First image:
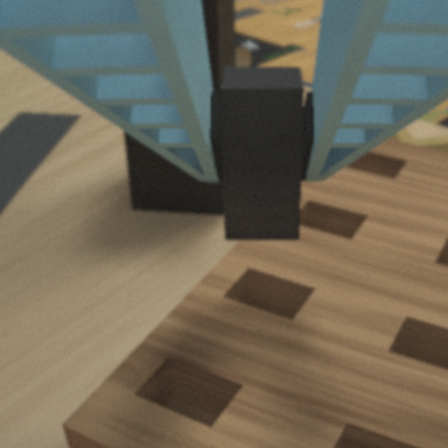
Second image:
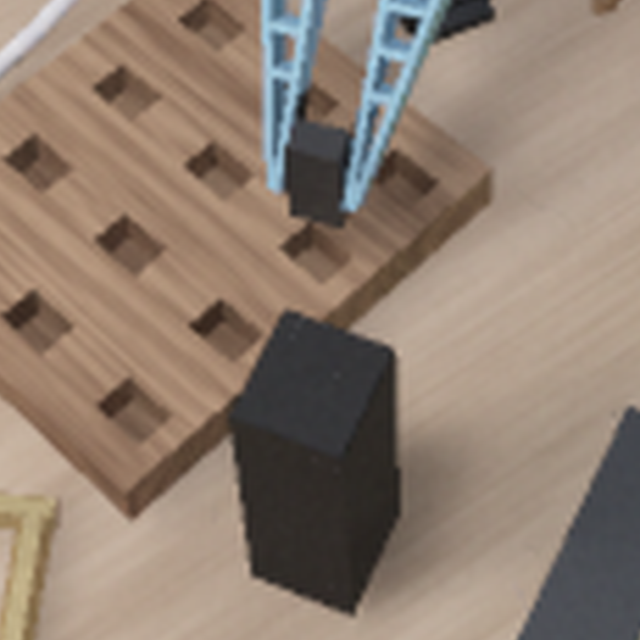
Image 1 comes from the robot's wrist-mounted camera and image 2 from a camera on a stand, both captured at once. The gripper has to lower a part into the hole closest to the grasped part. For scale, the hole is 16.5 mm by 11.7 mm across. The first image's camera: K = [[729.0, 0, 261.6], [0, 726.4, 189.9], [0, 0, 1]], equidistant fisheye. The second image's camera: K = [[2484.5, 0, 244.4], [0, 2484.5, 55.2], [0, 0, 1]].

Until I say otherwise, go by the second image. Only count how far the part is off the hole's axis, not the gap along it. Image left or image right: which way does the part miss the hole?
Image right

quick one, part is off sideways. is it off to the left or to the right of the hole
to the right

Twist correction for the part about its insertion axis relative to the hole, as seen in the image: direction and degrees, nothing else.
clockwise 28°

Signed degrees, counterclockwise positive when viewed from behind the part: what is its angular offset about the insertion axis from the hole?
+28

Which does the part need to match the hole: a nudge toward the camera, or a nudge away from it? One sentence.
It needs a nudge toward the camera.
